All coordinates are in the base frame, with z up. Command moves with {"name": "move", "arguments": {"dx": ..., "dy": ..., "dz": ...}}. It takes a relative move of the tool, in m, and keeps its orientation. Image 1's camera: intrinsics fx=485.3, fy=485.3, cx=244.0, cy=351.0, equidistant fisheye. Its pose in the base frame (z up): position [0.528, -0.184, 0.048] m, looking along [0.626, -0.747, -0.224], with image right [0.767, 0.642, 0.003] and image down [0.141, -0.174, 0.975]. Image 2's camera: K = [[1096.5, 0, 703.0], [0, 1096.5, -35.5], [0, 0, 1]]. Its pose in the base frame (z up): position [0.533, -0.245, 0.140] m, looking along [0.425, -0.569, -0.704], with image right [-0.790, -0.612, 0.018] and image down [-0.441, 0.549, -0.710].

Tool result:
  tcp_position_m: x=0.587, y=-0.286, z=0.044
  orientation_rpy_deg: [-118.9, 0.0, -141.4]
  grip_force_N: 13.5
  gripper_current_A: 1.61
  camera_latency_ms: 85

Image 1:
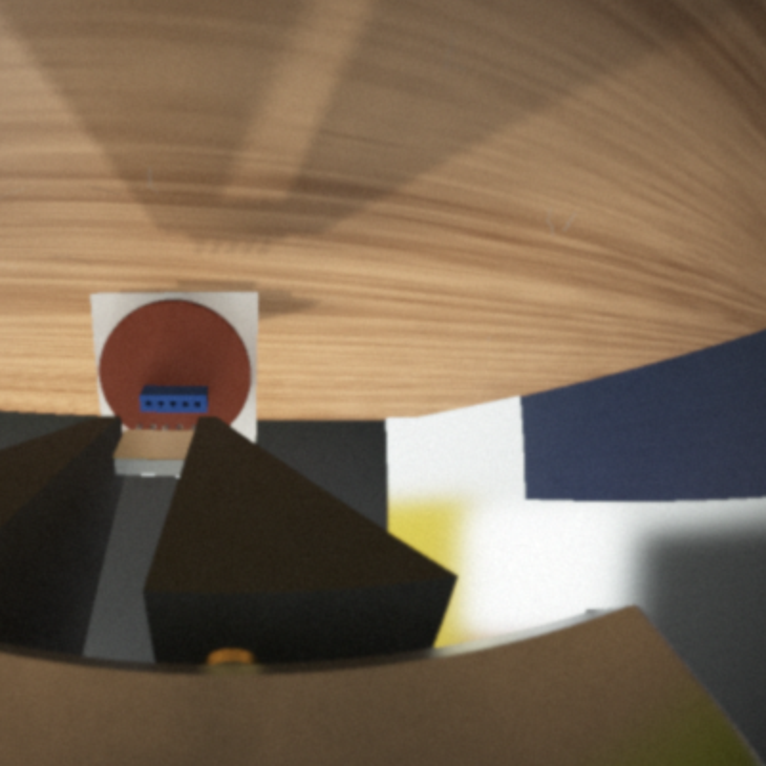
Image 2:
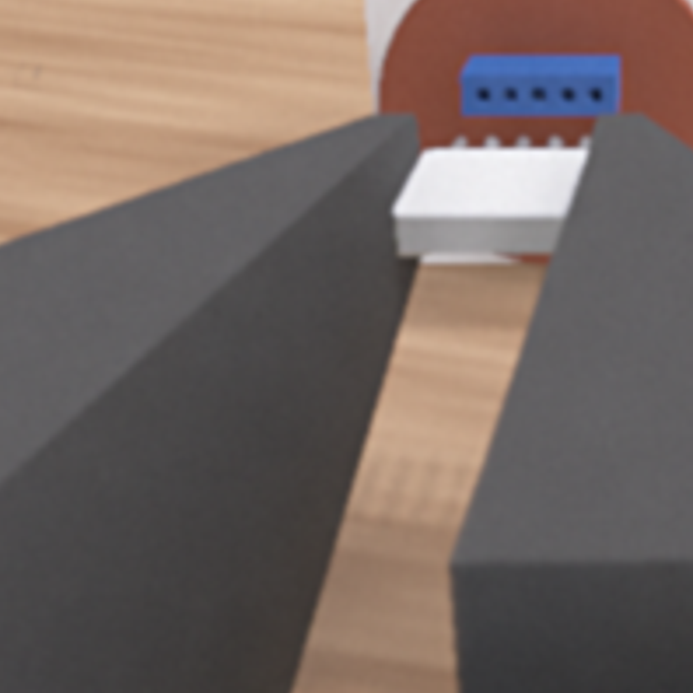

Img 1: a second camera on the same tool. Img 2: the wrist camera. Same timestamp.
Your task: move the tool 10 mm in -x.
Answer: {"name": "move", "arguments": {"dx": -0.010, "dy": 0.000, "dz": 0.000}}
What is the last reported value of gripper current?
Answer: 1.61 A
